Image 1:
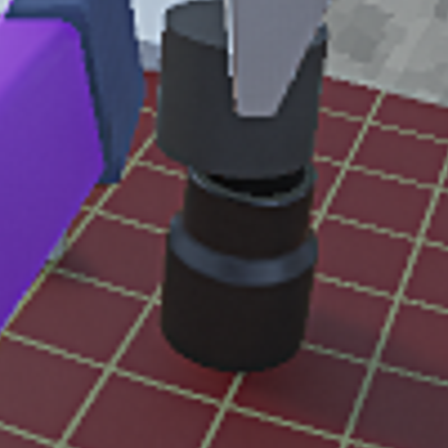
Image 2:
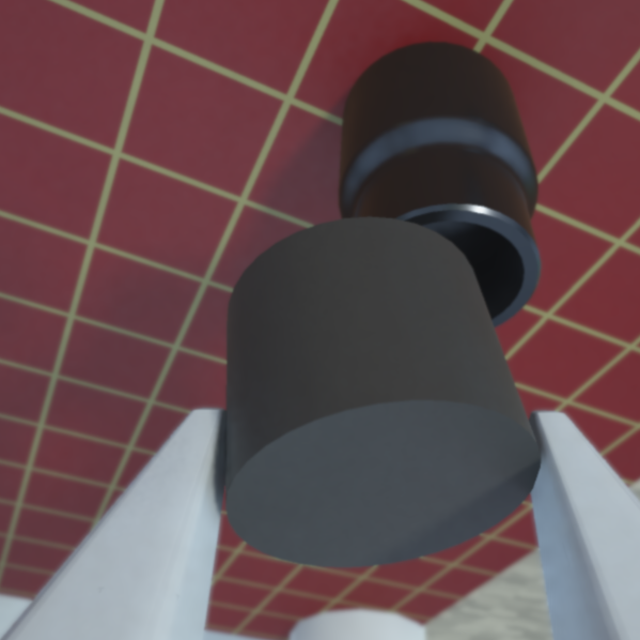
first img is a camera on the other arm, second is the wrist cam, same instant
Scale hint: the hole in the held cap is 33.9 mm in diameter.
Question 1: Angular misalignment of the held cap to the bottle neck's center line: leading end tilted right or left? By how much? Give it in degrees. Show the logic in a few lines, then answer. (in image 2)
Leading end at (354, 314)
30 mm back along its center line: (386, 494)
If it were straight, that would be at (350, 496)
The difference has a component of 35.7 px right
At about 8.3 px/mm, that's 35.7 / 8.3 = 4.3 mm
Its tail end leans asin(4.3 / 30) = 8° that way, so its leading end points left
Answer: 8 degrees left

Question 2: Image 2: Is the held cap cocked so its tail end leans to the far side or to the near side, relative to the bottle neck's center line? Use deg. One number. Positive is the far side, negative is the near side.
+1

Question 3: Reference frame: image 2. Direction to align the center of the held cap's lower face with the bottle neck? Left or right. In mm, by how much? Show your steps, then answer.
Leading end at (354, 314), bottle neck at (446, 281)
Gap along the axis ≈ 16.5 mm
Pushed straight on, it lands at (356, 243)
Its miss has a component of 88.6 px left
Scale that way ≈ 5.78 px/mm
Offset = 88.6 / 5.78 = 15.3 mm
Answer: 15.3 mm right

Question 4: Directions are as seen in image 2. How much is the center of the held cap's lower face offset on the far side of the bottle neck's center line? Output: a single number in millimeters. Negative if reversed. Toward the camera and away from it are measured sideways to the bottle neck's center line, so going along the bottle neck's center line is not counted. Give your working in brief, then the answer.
Image 2: leading end at (354, 314), bottle neck at (446, 281)
Image 1: leading end at (234, 144), bottle neck at (252, 166)
Let g be the gap along the axis, d the offset away from image 2's camera, and s the offset to the right in image 2
s ≈ -15.3 mm
In image 2 it looks 3.5 mm out along the axis: 0.7 g + 0.71 d + 0.06 s = 3.5
In image 1 it looks -5.0 mm across the axis (right is positive): 0.96 d - 0.29 s = -5.0
Solving: g = 16.3 mm, d = -9.8 mm
Answer: -9.8
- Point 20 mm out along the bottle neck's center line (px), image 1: (262, 98)
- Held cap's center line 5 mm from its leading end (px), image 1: (236, 124)
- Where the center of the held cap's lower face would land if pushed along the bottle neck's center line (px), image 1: (227, 201)

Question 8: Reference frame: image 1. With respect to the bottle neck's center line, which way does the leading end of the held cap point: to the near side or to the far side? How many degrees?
8 degrees to the near side
